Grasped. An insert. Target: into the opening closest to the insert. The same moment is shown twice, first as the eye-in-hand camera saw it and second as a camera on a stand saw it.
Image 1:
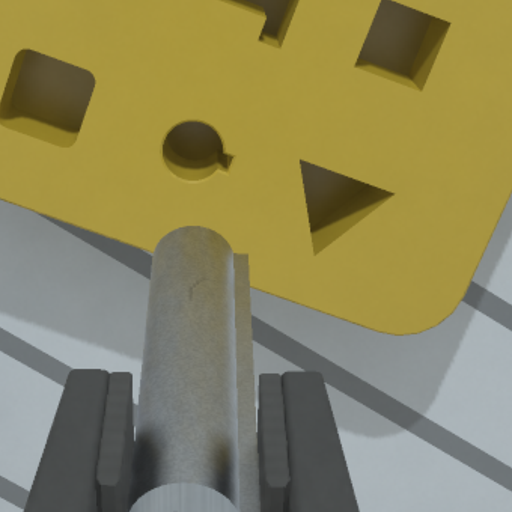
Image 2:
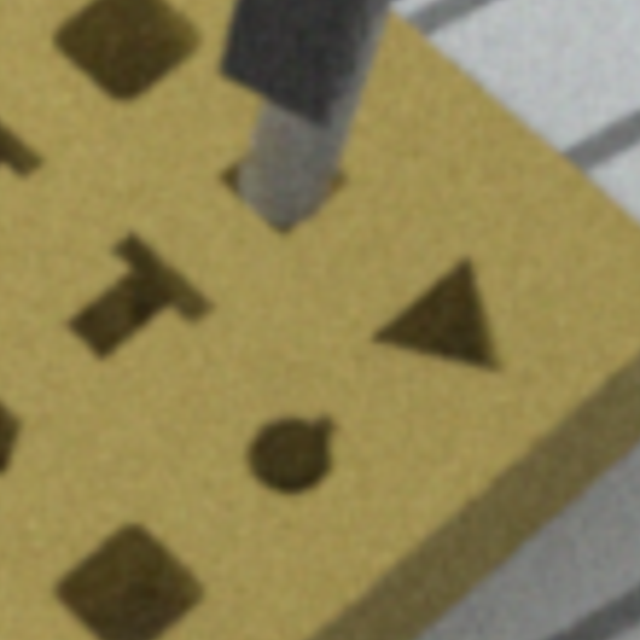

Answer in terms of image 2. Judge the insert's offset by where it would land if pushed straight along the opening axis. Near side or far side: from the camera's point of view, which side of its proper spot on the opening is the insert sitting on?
Far side
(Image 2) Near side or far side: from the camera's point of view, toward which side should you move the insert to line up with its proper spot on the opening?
Near side
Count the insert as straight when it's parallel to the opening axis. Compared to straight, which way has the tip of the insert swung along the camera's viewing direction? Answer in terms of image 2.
Away from the camera
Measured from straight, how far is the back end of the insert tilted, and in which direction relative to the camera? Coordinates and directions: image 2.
5°, toward the camera
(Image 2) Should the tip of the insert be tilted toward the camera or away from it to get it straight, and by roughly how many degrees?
Toward the camera, 5°
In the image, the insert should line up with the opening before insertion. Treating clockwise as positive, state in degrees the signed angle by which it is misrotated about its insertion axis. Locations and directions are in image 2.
-20°
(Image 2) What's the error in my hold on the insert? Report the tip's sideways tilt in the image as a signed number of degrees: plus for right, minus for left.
-9°
